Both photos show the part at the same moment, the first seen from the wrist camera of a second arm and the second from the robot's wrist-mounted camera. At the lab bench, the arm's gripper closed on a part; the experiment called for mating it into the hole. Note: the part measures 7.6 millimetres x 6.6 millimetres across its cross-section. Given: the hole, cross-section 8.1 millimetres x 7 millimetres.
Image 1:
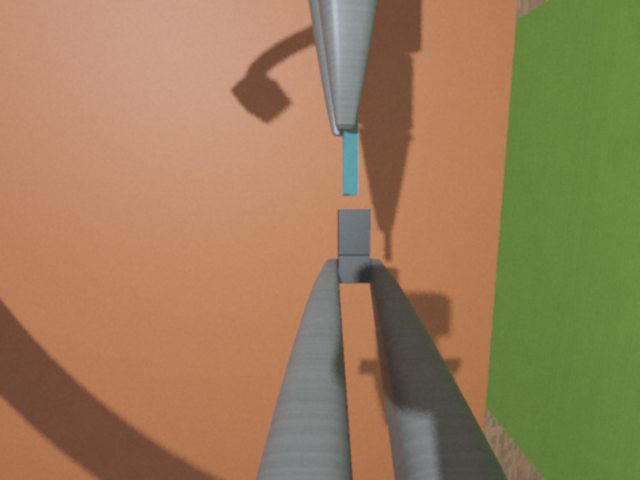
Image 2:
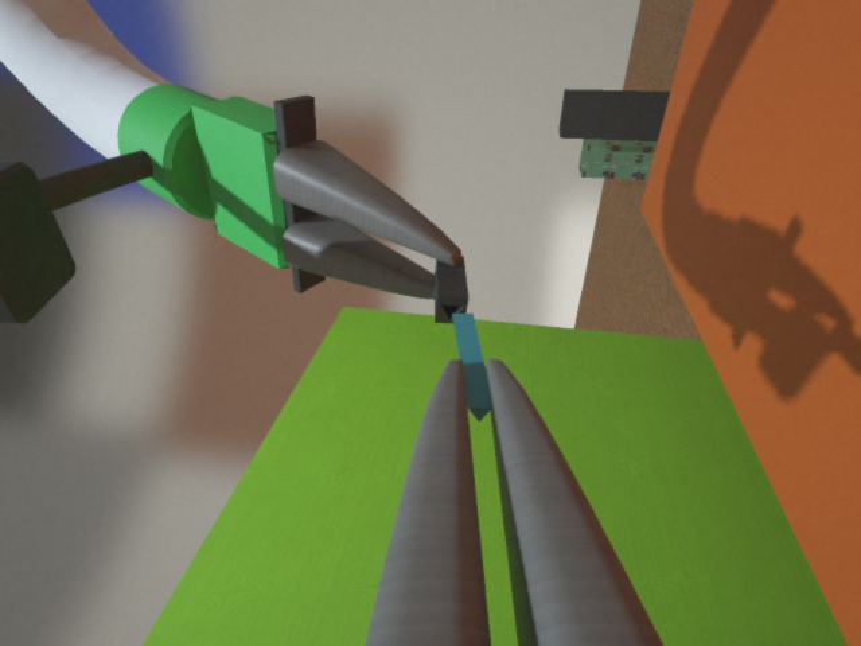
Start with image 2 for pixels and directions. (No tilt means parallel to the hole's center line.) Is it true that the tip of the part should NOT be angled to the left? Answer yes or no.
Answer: yes
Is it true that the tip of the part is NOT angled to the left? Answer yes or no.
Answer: no
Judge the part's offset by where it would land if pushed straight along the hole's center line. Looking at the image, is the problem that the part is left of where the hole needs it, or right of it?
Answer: It's right of it.
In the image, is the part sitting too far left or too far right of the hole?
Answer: Right
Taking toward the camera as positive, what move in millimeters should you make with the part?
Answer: -1 mm
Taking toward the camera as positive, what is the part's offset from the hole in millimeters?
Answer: 1 mm
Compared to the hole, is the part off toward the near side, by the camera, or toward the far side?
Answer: Toward the near side, 1 mm.
